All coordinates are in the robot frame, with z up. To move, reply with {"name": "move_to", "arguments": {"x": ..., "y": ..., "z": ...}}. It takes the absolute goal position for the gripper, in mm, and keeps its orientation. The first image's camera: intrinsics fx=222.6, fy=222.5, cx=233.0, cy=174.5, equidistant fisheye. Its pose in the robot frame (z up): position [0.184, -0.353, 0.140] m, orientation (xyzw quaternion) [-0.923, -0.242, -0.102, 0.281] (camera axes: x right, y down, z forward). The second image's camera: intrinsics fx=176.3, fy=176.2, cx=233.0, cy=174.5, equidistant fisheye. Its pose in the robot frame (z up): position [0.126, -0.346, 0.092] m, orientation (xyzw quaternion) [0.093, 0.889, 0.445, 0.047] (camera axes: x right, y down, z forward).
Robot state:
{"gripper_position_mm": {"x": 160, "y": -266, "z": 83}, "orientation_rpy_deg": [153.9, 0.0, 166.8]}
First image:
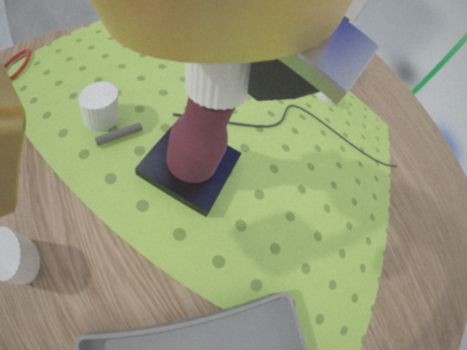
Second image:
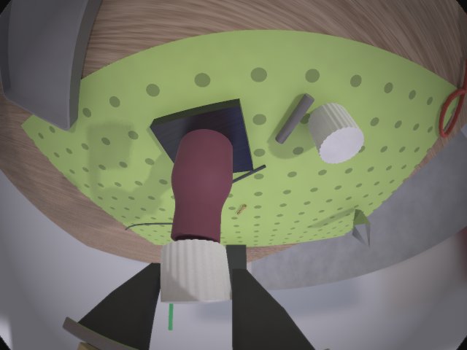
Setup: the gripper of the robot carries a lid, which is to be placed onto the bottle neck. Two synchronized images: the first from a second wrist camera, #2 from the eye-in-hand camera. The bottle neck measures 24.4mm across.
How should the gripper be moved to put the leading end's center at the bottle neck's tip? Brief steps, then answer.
Now at {"x": 160, "y": -266, "z": 83}
Move by {"x": 0, "y": 0, "z": -5}
x: 160 + 0 = 160
y: -266 + 0 = -266
z: 83 - 5 = 78
So: {"name": "move_to", "arguments": {"x": 160, "y": -266, "z": 78}}
